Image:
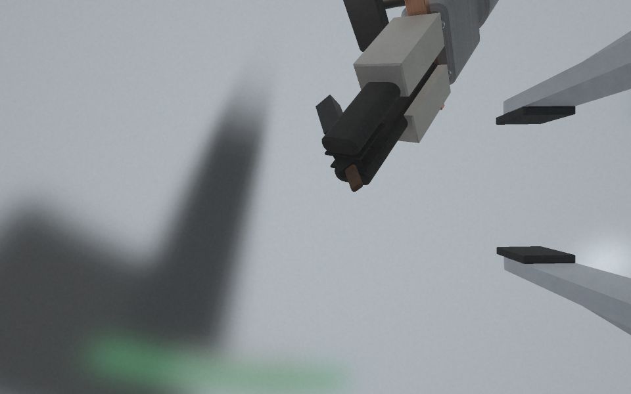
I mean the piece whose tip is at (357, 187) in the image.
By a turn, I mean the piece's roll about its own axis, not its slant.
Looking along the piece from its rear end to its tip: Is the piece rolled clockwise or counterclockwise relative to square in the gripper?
clockwise
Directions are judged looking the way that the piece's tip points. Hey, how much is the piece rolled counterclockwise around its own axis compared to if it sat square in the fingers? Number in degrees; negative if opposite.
-20
